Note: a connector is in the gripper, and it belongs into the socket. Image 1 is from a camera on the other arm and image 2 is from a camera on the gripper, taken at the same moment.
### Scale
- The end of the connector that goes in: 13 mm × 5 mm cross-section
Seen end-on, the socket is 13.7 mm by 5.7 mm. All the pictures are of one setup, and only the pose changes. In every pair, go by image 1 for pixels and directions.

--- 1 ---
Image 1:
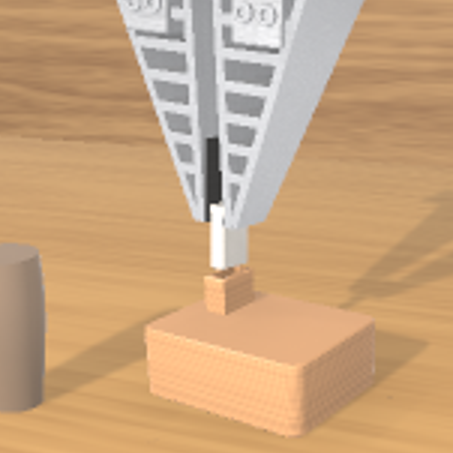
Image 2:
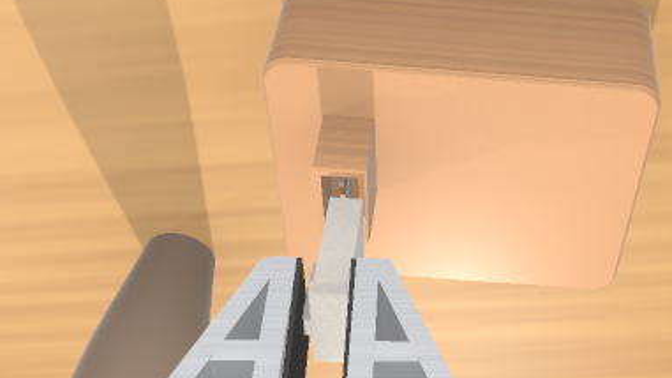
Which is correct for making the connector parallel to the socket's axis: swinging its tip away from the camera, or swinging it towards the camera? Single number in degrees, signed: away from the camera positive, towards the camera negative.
3
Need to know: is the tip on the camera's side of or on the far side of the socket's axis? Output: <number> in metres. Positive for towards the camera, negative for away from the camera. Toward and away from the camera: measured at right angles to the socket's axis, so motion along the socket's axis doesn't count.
0.002
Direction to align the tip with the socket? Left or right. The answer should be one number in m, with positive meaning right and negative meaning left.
0.000
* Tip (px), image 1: (229, 265)
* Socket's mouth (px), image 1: (229, 271)

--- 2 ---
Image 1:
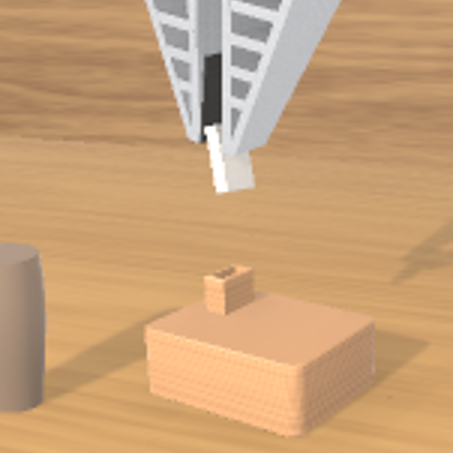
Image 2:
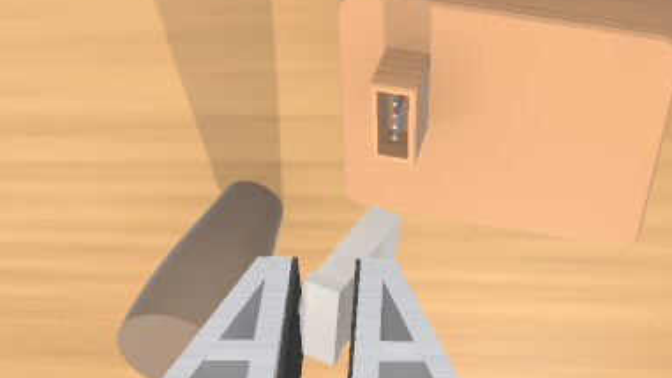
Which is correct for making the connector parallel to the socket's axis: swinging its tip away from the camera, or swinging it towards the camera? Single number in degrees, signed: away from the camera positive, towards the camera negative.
11
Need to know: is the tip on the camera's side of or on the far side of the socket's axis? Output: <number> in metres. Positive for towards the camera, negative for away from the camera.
0.004
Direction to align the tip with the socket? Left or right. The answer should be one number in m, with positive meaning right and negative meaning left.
-0.004
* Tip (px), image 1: (235, 190)
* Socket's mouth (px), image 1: (229, 271)

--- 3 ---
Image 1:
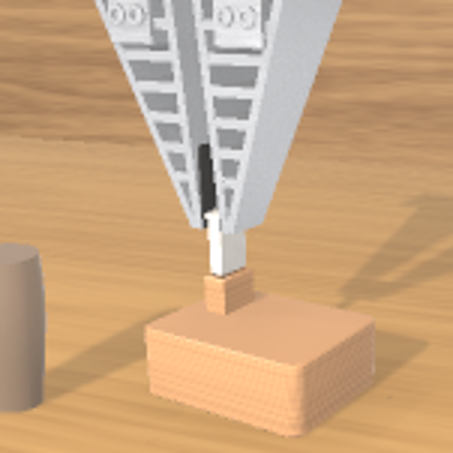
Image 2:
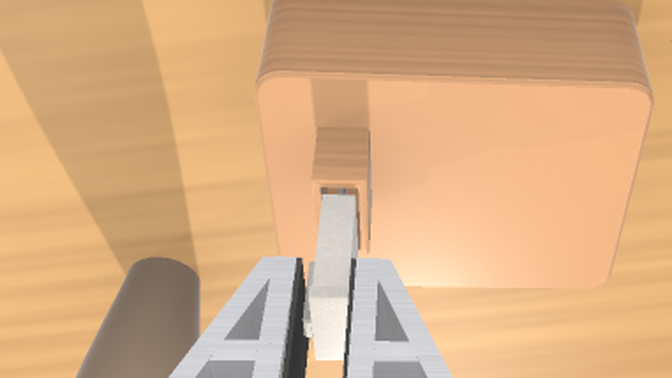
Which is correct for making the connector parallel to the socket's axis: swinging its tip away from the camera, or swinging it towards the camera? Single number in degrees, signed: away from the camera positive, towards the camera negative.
0
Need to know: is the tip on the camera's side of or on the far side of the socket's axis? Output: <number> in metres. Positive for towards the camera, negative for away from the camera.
0.000
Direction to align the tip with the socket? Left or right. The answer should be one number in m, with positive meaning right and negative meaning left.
0.000
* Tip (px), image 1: (229, 269)
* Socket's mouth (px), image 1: (229, 271)

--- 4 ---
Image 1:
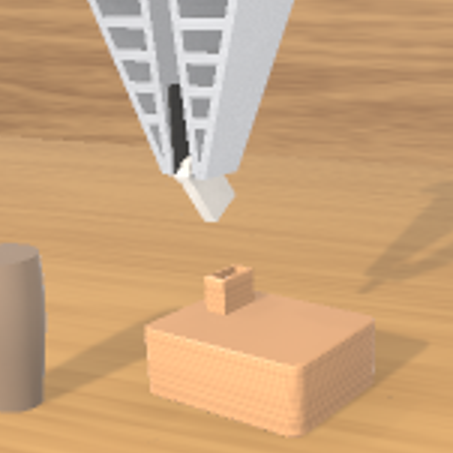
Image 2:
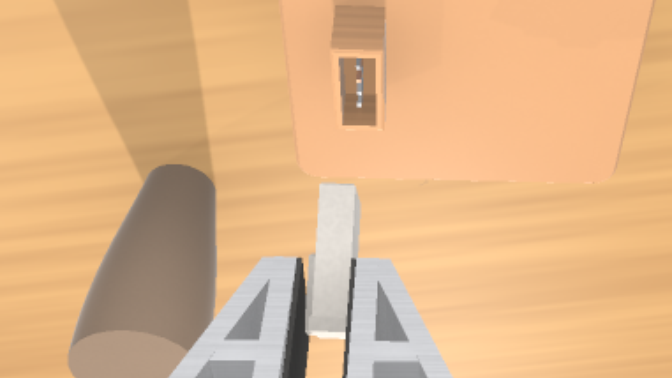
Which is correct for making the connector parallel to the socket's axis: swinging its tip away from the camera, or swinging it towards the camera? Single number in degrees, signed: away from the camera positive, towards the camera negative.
-26
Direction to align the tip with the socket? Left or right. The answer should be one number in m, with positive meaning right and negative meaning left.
0.002
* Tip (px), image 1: (220, 208)
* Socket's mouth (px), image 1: (229, 271)

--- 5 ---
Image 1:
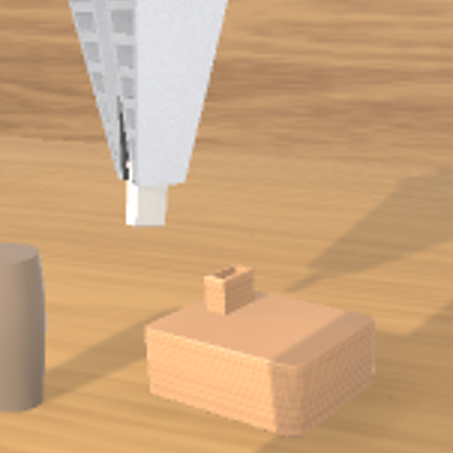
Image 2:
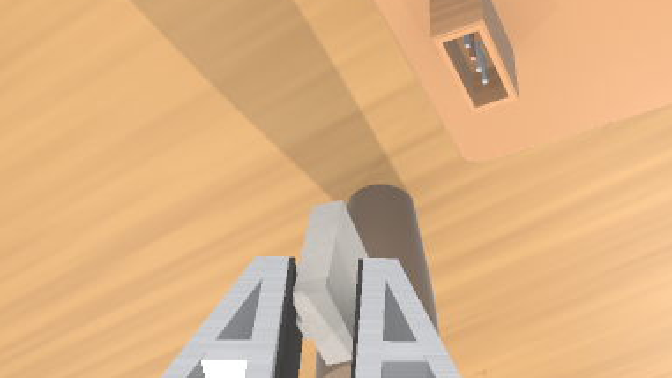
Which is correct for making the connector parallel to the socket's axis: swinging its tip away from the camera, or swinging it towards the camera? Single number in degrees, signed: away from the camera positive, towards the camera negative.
7
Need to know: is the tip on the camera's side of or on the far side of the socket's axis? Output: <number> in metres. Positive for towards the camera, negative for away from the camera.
-0.011
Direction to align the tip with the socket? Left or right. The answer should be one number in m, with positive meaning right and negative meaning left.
0.027
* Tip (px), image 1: (145, 225)
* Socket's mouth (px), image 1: (229, 271)

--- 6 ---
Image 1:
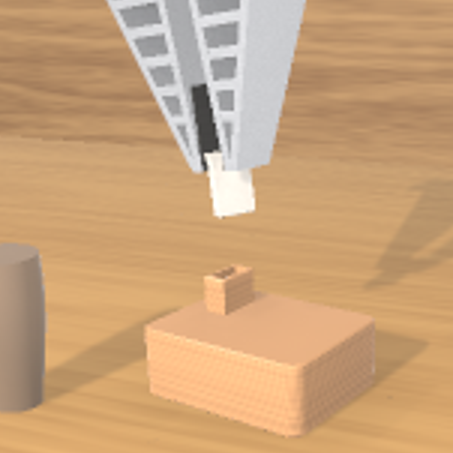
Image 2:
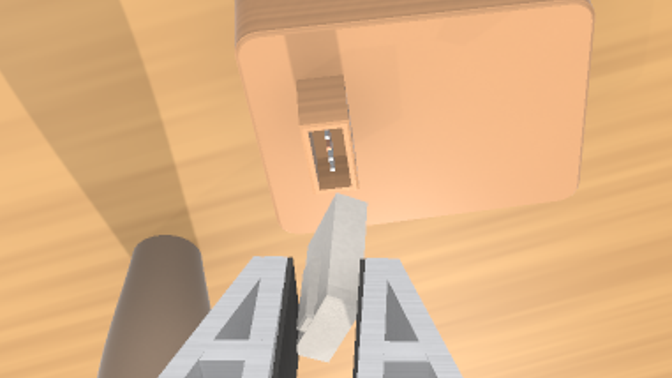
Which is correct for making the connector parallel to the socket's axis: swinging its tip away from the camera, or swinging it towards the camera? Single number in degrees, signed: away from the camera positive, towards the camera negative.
6
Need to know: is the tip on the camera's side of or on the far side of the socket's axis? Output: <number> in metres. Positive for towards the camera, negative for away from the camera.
-0.003
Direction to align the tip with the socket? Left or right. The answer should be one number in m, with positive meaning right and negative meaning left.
-0.003
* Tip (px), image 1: (235, 213)
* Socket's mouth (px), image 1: (229, 271)
